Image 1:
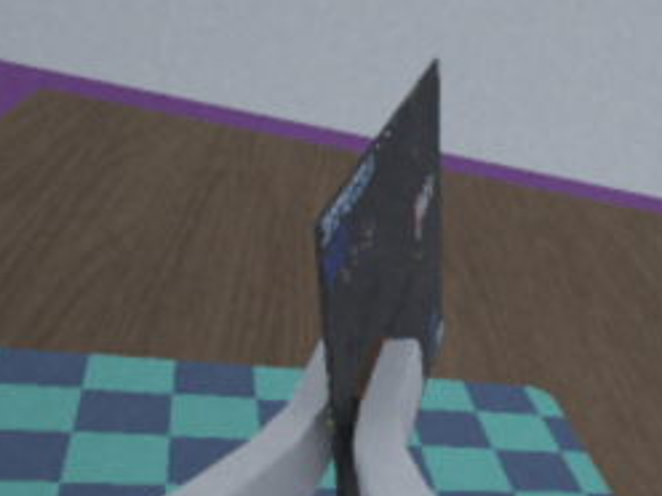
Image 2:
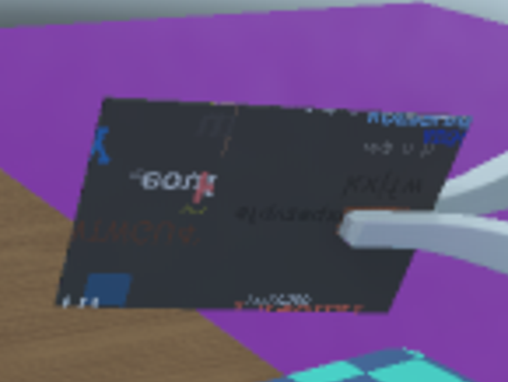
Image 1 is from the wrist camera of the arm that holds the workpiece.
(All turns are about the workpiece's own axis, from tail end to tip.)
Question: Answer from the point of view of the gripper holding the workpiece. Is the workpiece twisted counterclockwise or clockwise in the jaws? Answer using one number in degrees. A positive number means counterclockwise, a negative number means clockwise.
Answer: -4
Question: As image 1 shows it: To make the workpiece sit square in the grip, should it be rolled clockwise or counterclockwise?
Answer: counterclockwise
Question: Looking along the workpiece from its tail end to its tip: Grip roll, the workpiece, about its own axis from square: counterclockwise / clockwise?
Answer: clockwise
